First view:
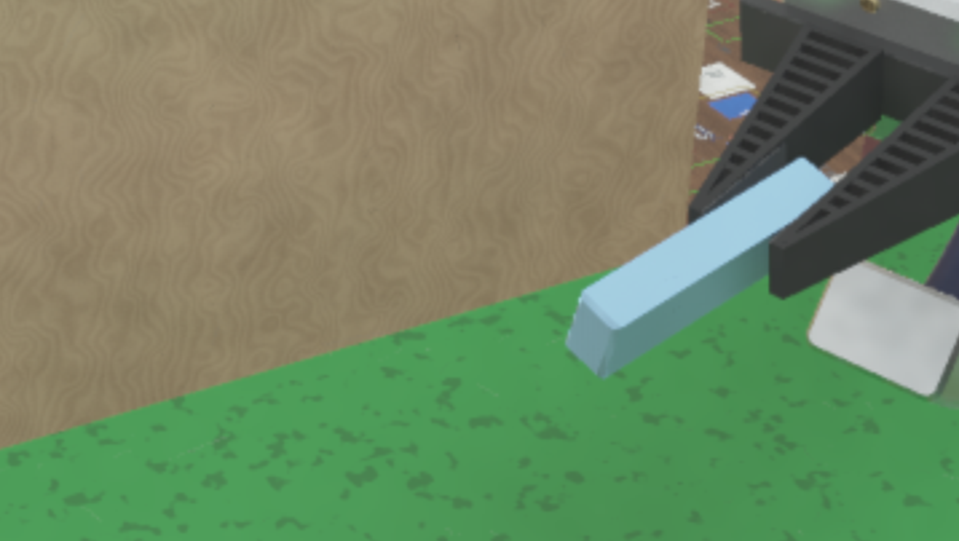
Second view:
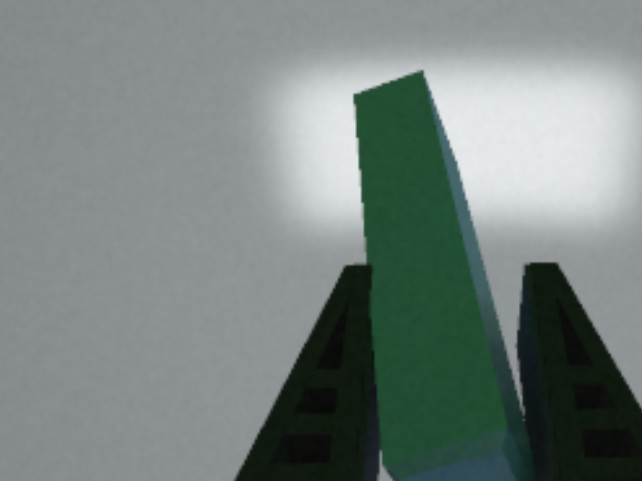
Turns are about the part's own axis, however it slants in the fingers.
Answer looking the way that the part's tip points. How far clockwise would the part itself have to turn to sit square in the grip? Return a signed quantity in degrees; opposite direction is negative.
18
